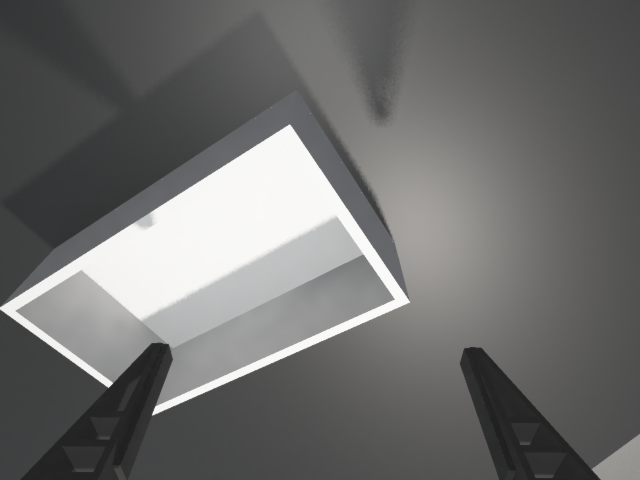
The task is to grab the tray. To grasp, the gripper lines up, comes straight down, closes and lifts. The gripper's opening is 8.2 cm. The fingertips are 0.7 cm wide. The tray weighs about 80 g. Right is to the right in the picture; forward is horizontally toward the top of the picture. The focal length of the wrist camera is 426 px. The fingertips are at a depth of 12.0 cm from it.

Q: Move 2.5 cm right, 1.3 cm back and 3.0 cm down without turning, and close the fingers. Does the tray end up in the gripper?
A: No

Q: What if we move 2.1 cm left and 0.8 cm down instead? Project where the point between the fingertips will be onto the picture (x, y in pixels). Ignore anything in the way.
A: [247, 332]
